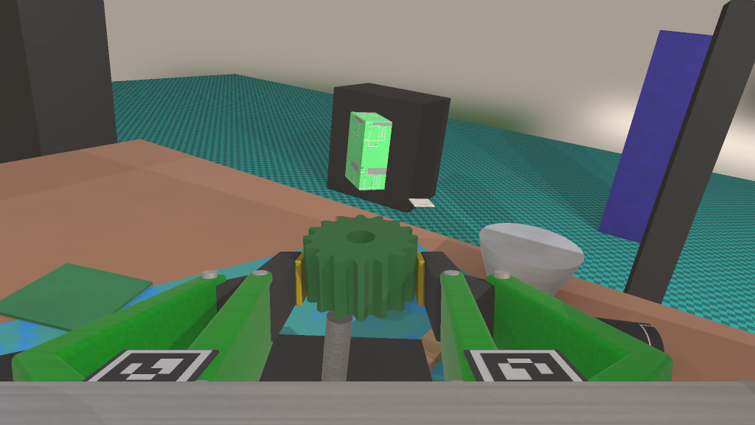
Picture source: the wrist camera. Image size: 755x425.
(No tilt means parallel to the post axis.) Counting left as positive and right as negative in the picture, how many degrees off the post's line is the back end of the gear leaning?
5°
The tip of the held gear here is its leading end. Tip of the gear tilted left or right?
Right
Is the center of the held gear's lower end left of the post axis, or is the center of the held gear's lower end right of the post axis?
right
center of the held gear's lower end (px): [360, 289]
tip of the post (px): [339, 316]
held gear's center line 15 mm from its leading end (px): [360, 254]
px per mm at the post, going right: 2.5
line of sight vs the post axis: 55 degrees
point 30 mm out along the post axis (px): [345, 249]
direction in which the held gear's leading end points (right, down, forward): [-0.01, 0.92, 0.38]
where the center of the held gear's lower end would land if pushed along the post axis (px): [357, 317]
